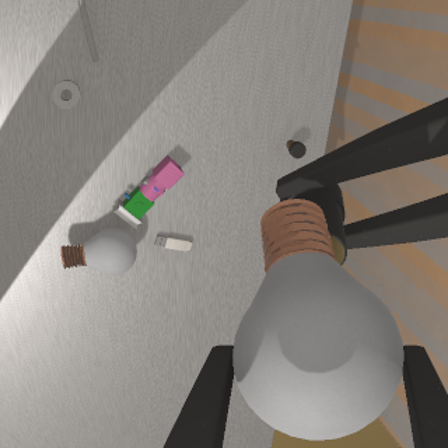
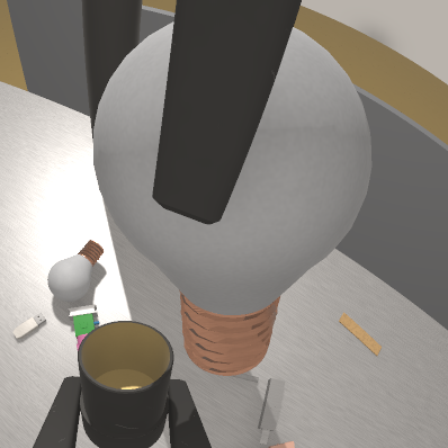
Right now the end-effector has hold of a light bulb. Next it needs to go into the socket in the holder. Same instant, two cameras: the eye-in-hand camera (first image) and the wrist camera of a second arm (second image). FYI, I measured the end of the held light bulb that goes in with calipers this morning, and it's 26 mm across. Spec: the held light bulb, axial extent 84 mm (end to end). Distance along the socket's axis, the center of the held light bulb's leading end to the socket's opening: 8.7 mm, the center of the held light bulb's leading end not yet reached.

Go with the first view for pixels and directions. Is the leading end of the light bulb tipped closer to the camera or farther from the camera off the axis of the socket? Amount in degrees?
8.0° closer

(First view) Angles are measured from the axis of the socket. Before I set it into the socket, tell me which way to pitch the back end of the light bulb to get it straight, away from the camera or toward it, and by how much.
Toward the camera by 8.0°

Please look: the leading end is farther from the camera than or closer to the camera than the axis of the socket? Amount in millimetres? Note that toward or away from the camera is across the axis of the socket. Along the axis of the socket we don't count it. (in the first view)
28.3 mm closer

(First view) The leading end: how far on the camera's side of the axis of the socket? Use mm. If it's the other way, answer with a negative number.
28.3

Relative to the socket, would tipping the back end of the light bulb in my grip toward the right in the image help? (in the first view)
No

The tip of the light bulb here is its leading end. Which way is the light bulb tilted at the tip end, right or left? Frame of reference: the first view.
Left

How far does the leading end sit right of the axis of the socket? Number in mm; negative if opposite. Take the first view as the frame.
-8.7

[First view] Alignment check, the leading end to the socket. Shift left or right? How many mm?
8.7 mm right
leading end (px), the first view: [292, 220]
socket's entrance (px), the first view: [314, 255]
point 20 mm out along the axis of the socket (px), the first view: [315, 289]
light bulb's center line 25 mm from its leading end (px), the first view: [302, 272]
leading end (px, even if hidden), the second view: [226, 341]
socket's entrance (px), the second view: [125, 353]
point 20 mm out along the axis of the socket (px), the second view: [127, 305]
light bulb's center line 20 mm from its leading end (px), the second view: [230, 293]
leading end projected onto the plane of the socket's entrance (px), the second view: [220, 360]
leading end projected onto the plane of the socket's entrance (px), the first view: [292, 206]
